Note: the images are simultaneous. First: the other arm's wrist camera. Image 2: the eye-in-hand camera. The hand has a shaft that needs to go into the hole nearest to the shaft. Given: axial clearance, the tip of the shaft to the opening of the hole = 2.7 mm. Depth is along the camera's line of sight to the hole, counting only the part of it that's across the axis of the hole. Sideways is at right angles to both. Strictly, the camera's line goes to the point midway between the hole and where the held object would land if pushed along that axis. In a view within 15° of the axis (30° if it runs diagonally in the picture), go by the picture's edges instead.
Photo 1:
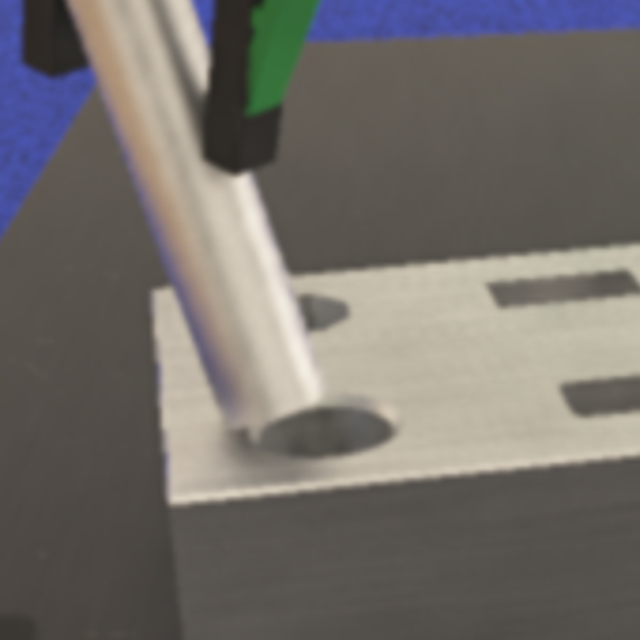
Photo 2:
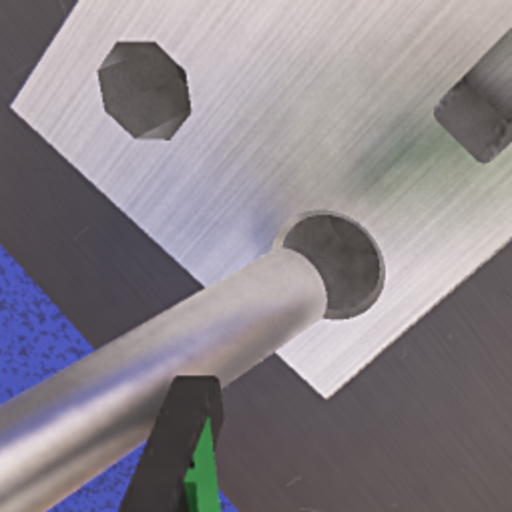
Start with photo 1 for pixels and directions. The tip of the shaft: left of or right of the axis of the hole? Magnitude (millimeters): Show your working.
Tip at (275, 407), hole at (325, 424)
Gap along the axis ≈ 2.7 mm
Pushed straight in, it lands at (276, 424)
Its miss has a component of 48.8 px left
Scale that way ≈ 6.85 px/mm
Offset = 48.8 / 6.85 = 7.1 mm
Answer: 7.1 mm left

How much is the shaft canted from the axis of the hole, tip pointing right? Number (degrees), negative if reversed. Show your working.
Tip at (275, 407)
50 mm back along its center line: (156, 76)
If it were straight, that would be at (248, 68)
The difference has a component of 95.0 px left
At about 7.32 px/mm, that's 95.0 / 7.32 = 13.0 mm
Its back end leans asin(13.0 / 50) = 15° that way, so its tip points right
Answer: 15

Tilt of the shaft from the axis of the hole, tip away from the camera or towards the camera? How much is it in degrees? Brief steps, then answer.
If it were straight, the shaft would be seen about 66° from end-on
It's seen about 78° from end-on
Its back end leans 78 - 66 = 12° away from the camera, so its tip points towards the camera
Answer: 12 deg towards

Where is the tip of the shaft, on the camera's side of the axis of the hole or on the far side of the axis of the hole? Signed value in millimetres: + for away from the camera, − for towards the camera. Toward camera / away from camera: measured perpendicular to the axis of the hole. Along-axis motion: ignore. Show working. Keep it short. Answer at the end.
Photo 1: tip at (275, 407), hole at (325, 424)
Photo 2: tip at (293, 287), hole at (327, 266)
Let g be the gap along the axis, d the offset away from photo 1's camera, and s the offset to the right in photo 1
s ≈ -7.1 mm
In photo 1 it looks 3.0 mm out along the axis: 0.91 g + 0.41 d + 0.01 s = 3.0
In photo 2 it looks -2.6 mm across the axis (right is positive): -0.99 d + 0.17 s = -2.6
Solving: g = 2.7 mm, d = 1.4 mm
Answer: 1.4
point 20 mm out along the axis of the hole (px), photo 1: (317, 296)
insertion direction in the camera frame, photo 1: [0.05, 0.90, 0.43]
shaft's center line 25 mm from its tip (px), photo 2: (199, 346)
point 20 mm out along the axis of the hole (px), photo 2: (289, 313)
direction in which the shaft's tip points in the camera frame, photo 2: [0.54, -0.41, 0.73]
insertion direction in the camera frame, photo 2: [0.25, -0.43, 0.87]
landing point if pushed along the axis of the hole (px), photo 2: (298, 281)

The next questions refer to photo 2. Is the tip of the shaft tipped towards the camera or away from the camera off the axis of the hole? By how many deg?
14 deg towards

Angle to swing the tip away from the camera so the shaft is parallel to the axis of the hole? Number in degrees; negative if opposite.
14
